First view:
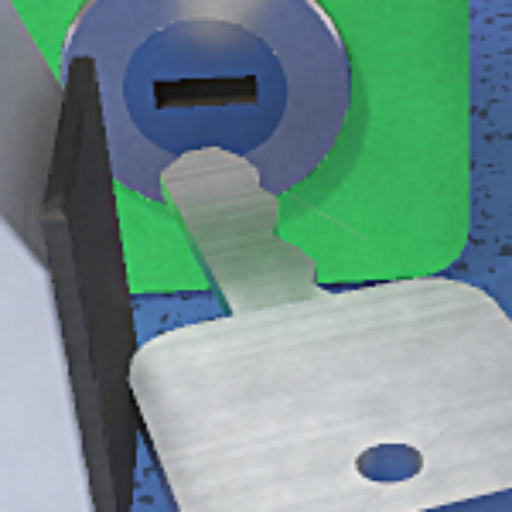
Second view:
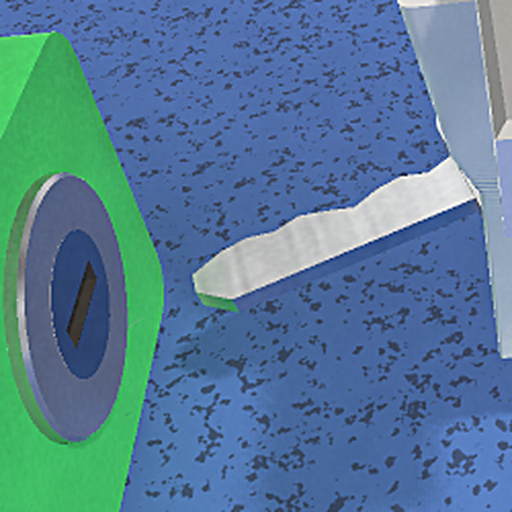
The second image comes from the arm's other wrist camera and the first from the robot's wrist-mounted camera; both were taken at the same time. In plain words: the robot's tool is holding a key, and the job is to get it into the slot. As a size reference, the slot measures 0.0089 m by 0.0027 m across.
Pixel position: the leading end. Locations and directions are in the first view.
(202, 160)

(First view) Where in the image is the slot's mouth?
(205, 91)

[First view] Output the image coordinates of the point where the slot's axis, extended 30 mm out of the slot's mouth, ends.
(193, 300)

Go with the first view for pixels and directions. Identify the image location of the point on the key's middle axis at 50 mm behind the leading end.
(404, 506)

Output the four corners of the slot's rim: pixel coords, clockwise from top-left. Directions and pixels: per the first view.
(152, 80), (256, 75), (258, 103), (155, 108)

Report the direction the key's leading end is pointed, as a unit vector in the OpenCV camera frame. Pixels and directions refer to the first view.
[-0.32, -0.48, 0.81]

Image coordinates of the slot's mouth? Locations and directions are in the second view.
(82, 303)

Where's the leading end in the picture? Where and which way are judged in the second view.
(198, 290)

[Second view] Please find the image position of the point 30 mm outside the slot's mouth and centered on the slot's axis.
(399, 262)

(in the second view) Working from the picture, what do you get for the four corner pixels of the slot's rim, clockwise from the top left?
(87, 259), (96, 278), (75, 349), (65, 330)

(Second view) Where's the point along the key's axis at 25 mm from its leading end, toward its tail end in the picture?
(440, 190)

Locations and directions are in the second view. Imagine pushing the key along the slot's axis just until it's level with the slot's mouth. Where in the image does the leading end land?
(82, 304)

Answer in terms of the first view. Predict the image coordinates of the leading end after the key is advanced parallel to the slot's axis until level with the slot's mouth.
(206, 93)

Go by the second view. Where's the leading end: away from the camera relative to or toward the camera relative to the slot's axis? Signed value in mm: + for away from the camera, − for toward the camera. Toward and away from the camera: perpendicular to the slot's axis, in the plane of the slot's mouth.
+0.1

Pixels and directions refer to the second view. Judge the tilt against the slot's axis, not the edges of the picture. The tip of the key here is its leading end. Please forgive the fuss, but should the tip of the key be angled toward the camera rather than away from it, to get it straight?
No

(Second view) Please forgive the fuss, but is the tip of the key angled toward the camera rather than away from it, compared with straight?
Yes

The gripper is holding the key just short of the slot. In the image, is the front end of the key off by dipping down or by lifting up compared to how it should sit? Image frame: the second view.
down

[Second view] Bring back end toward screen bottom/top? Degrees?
Toward screen bottom, 16.1°

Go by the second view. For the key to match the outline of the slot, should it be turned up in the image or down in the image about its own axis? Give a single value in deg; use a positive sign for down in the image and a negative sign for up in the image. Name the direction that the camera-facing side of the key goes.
0.0
